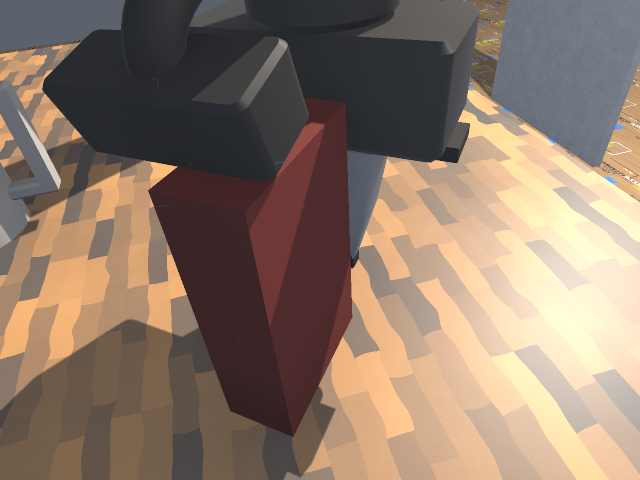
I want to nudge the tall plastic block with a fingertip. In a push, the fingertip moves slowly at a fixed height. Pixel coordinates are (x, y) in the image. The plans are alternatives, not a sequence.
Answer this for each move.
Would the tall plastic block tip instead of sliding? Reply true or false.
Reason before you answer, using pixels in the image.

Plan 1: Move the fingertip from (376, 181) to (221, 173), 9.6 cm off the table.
Center of mass: (281, 273)
The push is 9.6 cm up, and the edge of the base is 1.7 cm past the center of mass.
Tipping takes table friction over about 0.2, and most tables have more.
Answer: true

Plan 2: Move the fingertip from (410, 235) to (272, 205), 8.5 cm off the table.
Center of mass: (281, 273)
The push is 8.5 cm up, and the edge of the base is 1.4 cm past the center of mass.
Tipping takes table friction over about 0.2, and most tables have more.
Answer: true
